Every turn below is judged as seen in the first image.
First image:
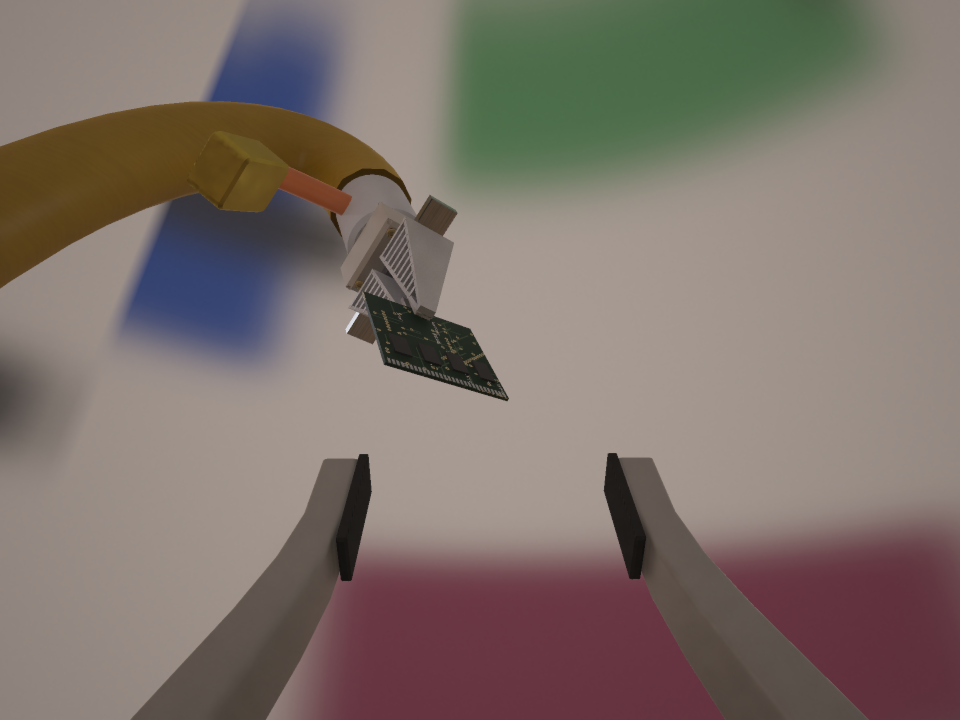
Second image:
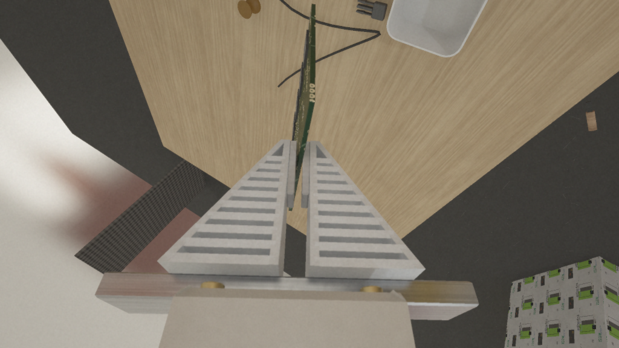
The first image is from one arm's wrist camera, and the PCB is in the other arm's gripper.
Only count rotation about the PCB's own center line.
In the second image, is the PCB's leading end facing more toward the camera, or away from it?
Away
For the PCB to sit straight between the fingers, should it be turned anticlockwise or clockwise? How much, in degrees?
Clockwise, 6 degrees
